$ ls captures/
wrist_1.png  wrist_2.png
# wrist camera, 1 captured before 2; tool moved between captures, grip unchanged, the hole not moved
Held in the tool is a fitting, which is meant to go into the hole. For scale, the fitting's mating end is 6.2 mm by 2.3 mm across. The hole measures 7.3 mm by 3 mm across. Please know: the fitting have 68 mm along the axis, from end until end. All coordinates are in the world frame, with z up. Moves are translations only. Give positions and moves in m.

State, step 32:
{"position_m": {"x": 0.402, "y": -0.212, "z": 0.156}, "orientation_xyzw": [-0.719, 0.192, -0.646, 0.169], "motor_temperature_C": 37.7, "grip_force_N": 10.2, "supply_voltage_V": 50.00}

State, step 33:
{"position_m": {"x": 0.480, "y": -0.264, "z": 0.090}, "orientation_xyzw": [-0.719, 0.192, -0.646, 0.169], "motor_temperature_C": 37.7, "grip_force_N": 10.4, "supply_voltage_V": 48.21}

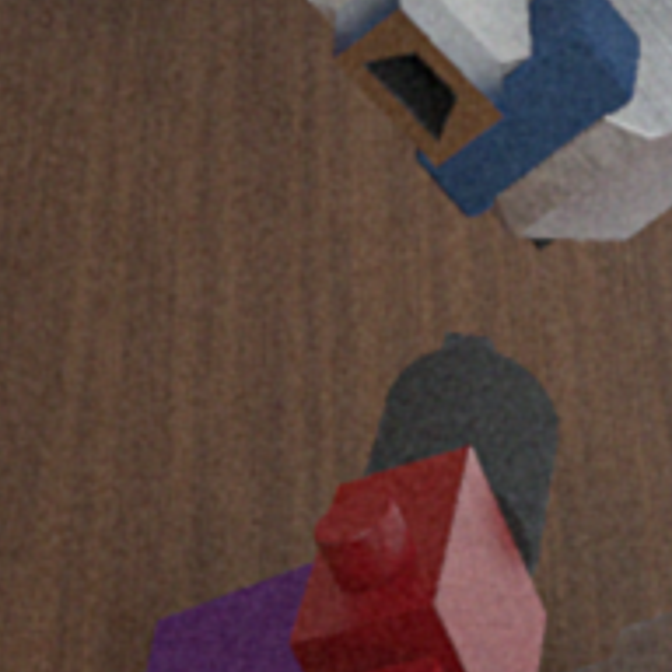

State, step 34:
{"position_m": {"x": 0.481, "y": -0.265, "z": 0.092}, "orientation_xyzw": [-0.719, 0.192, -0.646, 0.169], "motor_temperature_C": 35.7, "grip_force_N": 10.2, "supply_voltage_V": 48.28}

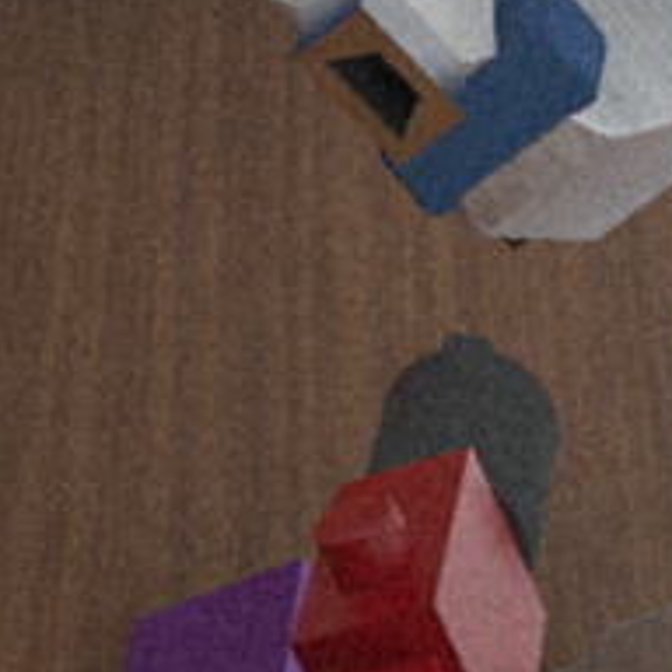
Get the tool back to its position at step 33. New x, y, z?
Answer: {"x": 0.480, "y": -0.264, "z": 0.090}
